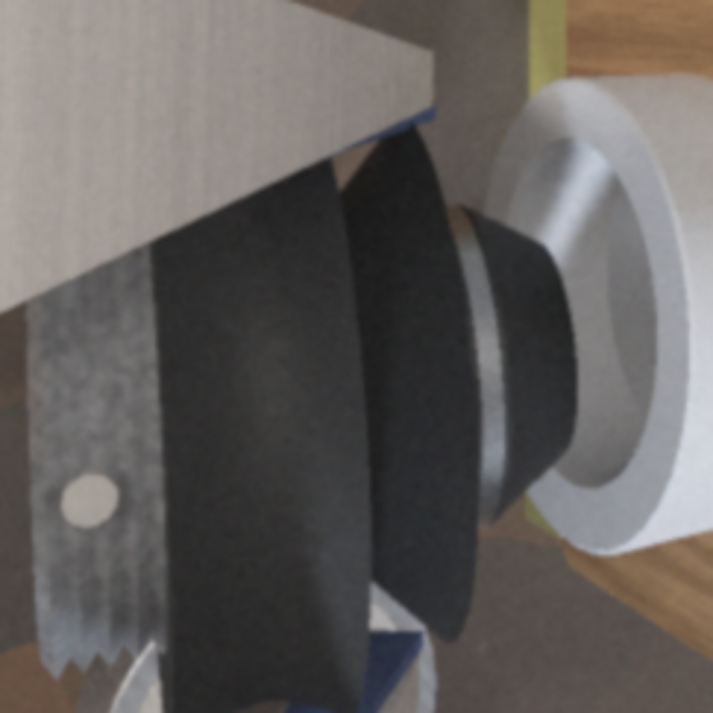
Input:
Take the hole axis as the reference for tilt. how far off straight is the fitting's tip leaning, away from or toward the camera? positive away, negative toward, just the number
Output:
-10.8°
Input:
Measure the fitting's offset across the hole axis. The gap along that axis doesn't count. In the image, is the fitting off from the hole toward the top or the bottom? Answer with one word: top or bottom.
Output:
bottom
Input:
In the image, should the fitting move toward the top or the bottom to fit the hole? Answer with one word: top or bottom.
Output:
top
